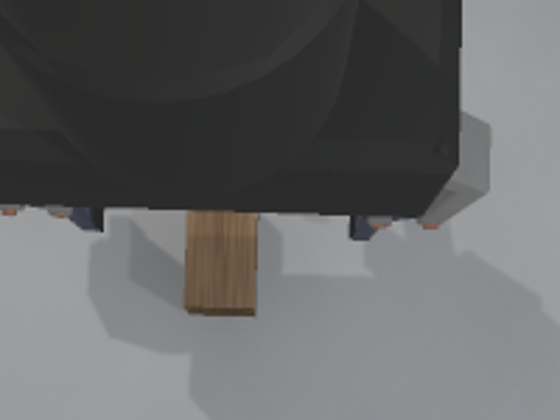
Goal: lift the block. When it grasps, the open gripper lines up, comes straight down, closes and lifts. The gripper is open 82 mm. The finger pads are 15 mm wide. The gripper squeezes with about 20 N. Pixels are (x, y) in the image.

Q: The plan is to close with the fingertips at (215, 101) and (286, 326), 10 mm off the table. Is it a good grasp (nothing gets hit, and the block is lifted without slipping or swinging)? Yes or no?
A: No
